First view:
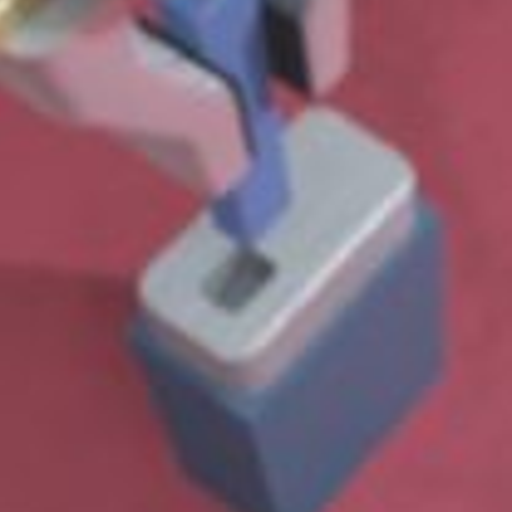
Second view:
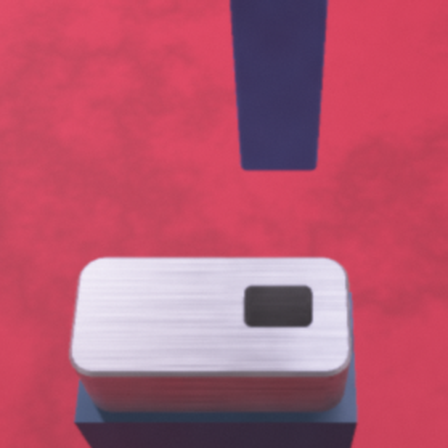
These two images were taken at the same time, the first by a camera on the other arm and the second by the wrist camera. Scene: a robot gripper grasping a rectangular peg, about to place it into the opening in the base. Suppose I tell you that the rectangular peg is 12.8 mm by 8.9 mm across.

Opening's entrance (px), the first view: (238, 278)
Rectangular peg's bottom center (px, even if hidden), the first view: (253, 215)
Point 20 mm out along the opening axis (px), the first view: (224, 224)
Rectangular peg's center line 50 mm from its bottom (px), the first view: (212, 31)
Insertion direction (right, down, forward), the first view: [0.00, 0.40, 0.92]
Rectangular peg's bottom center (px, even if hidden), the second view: (278, 152)
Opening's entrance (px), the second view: (278, 305)
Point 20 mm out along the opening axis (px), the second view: (278, 243)
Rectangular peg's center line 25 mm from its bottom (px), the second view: (278, 11)
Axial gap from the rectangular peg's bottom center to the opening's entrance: 32.0 mm
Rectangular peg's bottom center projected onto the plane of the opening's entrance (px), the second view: (278, 268)
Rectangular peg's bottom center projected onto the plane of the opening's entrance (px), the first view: (273, 304)
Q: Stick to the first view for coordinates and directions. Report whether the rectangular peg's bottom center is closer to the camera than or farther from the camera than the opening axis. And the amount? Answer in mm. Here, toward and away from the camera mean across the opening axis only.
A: Closer, 7.3 mm
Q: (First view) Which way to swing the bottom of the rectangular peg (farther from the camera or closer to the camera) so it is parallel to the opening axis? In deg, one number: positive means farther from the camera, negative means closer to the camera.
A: 0
